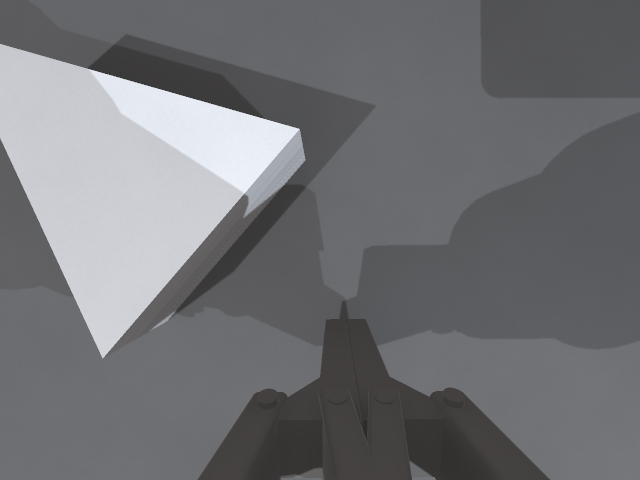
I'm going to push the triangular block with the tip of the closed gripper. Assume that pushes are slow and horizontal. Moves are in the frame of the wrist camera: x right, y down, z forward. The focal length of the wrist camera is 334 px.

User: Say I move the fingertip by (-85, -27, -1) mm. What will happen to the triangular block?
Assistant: It slides, and turns clockwise by about 45° (seen from above).
